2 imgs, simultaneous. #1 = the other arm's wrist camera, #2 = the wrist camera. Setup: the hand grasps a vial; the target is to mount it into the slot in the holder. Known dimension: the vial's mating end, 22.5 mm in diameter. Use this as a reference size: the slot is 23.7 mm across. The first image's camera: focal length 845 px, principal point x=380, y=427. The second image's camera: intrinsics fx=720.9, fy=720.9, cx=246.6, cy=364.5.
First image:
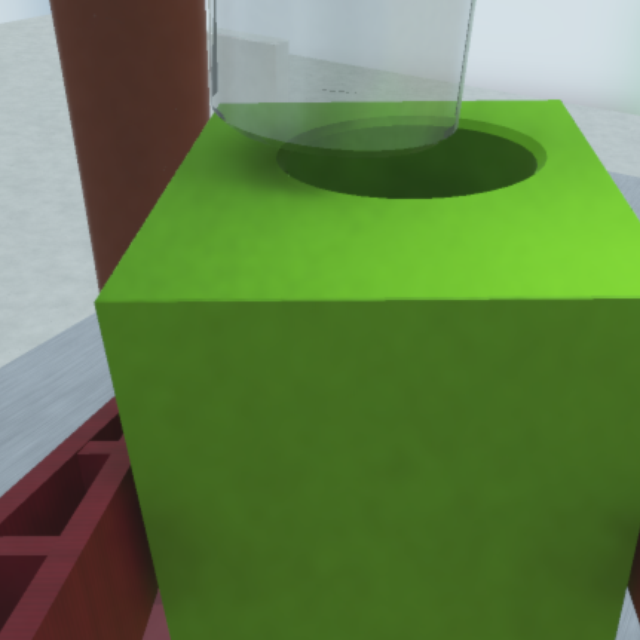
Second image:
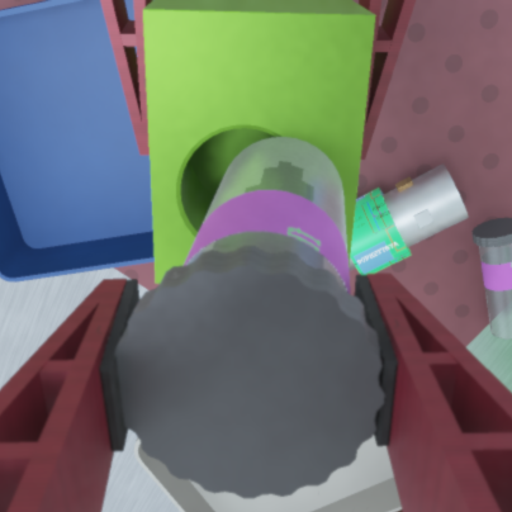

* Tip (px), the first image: x=335, y=120
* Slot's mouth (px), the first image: x=411, y=151
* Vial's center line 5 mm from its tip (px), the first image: x=339, y=62
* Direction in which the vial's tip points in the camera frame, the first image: [-0.09, 0.81, 0.59]
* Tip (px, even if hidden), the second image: x=281, y=198
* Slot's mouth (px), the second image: x=243, y=194
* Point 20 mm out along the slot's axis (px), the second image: x=244, y=232
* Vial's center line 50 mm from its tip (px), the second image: x=259, y=319
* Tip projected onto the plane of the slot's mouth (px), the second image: x=281, y=193
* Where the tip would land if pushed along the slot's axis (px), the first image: x=336, y=153
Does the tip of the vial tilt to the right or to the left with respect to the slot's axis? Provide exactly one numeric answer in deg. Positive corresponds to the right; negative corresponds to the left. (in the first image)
-6.0
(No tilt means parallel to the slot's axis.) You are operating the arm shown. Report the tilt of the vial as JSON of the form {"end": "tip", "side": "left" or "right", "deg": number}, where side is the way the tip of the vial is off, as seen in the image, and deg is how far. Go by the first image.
{"end": "tip", "side": "left", "deg": 6.0}
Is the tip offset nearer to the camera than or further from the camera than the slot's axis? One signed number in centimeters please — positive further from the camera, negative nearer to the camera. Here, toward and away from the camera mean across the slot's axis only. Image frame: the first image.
-0.02
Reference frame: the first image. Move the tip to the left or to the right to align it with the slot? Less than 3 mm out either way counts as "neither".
Right
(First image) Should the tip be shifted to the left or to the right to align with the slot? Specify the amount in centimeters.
Right, 0.70 cm
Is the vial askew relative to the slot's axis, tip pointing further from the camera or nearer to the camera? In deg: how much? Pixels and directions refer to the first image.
Further, 1.1°
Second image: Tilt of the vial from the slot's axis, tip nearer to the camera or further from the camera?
Further
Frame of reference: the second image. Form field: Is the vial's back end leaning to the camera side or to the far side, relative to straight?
The back end leans 1.7° to the camera side.
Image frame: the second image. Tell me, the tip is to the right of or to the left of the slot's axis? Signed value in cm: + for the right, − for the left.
0.70
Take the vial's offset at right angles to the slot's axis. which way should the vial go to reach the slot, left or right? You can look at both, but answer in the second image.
left
